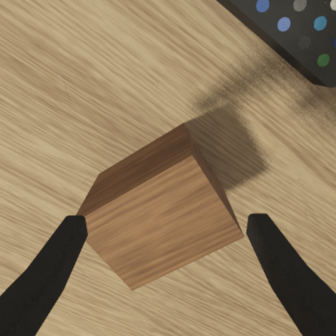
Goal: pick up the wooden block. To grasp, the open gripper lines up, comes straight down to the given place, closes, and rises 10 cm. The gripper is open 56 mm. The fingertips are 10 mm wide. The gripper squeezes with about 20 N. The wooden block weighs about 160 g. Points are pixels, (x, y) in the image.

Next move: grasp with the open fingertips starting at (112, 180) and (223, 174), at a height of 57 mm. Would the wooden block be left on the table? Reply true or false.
true
